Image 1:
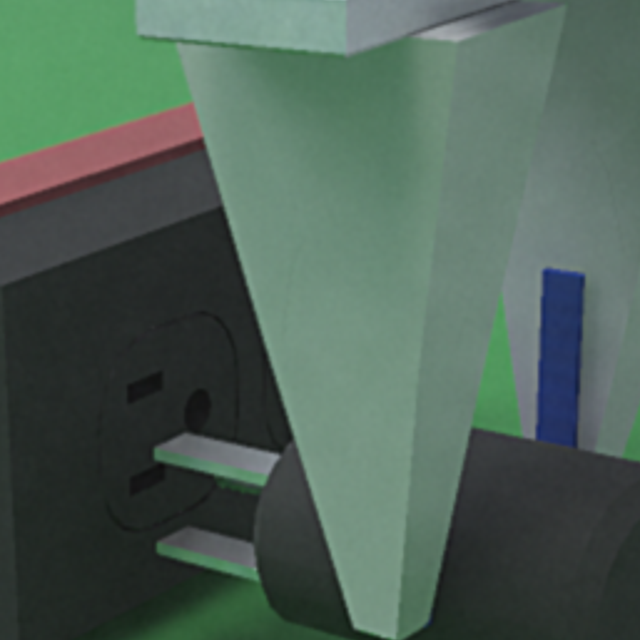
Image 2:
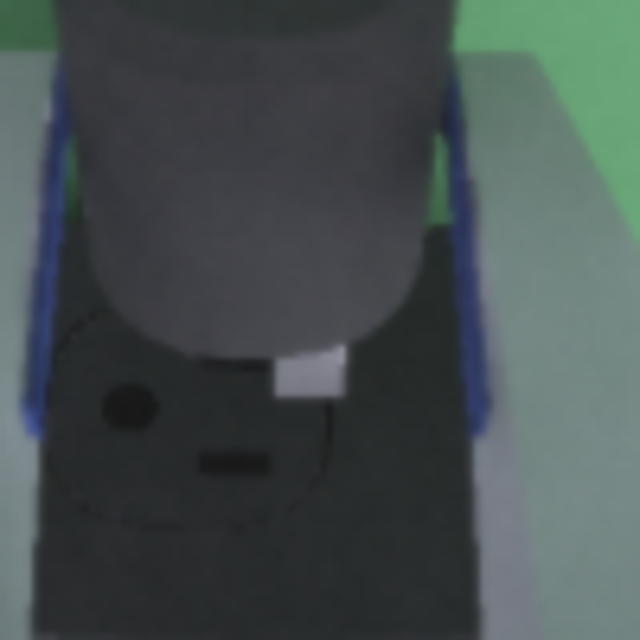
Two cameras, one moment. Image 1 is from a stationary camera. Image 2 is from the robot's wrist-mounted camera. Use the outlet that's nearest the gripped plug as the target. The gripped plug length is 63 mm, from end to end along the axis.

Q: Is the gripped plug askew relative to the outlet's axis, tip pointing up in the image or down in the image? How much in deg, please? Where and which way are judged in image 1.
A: 0°

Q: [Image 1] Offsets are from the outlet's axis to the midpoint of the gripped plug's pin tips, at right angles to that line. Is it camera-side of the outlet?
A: Yes.

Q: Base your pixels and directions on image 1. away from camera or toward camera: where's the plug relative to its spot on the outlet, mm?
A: toward camera, 4.8 mm

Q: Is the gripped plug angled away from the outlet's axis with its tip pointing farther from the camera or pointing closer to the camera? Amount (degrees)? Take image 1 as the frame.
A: 0°
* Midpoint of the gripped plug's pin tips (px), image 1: x=193, y=480
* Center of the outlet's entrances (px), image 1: x=170, y=422
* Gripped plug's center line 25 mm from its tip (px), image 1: x=360, y=521
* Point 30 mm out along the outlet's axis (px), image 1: x=364, y=466
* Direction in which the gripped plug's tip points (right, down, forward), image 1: [-0.71, -0.23, 0.67]
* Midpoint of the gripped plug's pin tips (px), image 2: x=255, y=338
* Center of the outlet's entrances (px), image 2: x=186, y=409
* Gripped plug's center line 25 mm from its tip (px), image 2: x=255, y=209
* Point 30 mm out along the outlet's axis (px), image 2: x=175, y=269
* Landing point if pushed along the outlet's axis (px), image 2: x=255, y=377
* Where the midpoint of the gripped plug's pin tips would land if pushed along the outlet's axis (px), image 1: x=137, y=466
